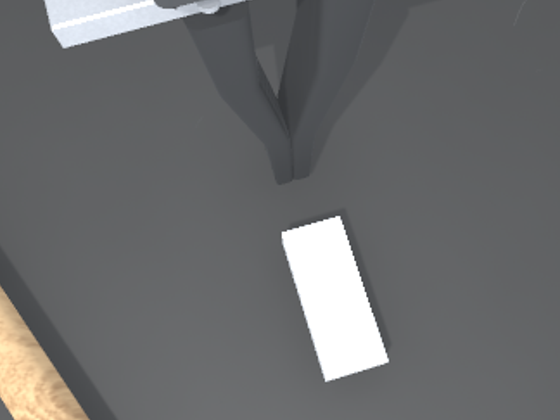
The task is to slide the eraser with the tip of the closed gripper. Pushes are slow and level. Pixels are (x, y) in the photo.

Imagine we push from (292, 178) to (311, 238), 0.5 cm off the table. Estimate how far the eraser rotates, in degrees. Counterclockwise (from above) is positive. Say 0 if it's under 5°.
0
